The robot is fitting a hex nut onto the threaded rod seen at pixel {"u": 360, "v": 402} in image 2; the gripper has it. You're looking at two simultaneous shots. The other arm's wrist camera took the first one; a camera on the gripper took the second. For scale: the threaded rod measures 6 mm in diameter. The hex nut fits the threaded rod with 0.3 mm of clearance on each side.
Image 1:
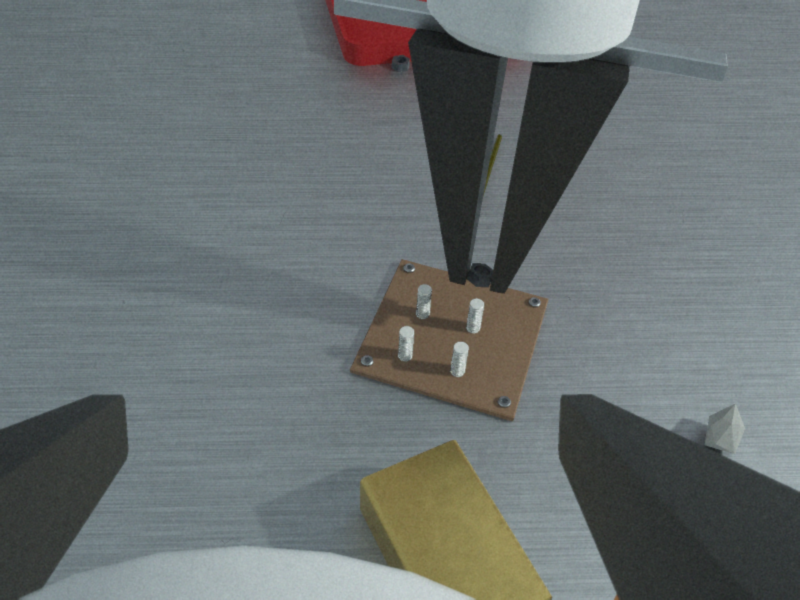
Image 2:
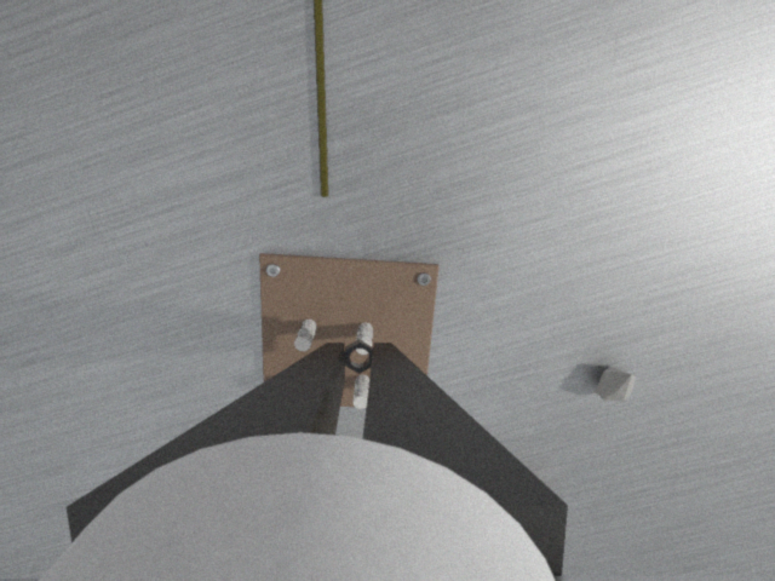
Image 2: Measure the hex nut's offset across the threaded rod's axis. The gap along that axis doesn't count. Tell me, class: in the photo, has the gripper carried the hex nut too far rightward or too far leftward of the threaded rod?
It has carried it too far leftward.
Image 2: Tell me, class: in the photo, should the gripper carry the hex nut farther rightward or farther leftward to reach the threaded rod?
It should carry it farther rightward.
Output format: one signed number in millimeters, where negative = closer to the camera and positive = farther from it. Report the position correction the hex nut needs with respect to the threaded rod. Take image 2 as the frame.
27.1
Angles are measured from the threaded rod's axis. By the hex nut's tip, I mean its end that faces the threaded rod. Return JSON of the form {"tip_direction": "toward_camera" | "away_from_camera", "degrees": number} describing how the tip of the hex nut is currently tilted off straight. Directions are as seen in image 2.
{"tip_direction": "away_from_camera", "degrees": 14.1}
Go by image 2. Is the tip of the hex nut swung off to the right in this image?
No.
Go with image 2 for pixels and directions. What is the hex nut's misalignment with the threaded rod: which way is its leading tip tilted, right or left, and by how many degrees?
Left, 6.0 degrees
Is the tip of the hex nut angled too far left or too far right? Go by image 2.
Too far left
